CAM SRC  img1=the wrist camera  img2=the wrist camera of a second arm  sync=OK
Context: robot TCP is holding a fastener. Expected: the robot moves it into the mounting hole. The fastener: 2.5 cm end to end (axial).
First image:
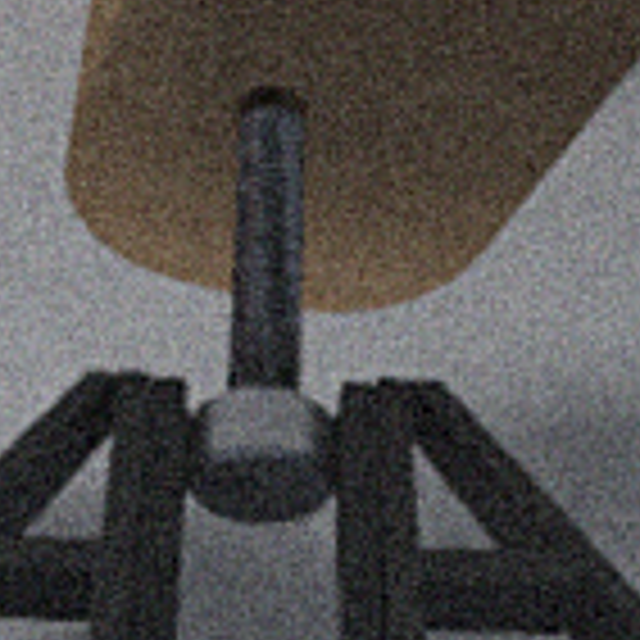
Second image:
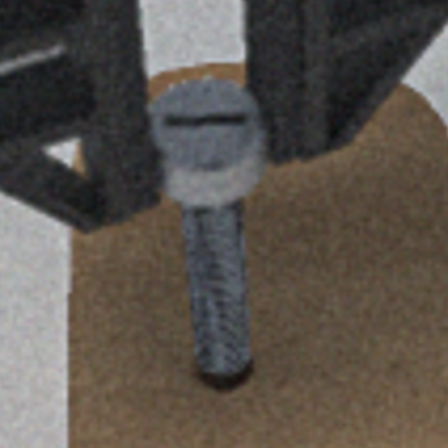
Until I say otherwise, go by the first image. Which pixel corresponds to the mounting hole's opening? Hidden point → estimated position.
(272,116)
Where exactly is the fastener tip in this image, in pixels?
(272,128)
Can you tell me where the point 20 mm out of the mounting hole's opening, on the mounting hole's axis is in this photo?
(265,389)
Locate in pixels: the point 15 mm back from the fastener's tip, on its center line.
(266,328)
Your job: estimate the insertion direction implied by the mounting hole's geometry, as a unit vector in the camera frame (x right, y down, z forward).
[0.03, -0.78, 0.62]
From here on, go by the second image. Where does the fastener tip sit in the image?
(222,353)
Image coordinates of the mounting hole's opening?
(223,363)
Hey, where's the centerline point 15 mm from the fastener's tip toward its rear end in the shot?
(212,221)
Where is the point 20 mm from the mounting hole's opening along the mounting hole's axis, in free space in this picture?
(210,184)
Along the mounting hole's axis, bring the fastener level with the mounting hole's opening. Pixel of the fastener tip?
(223,362)
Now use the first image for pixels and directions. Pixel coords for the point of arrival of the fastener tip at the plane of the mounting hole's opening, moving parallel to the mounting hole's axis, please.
(272,115)
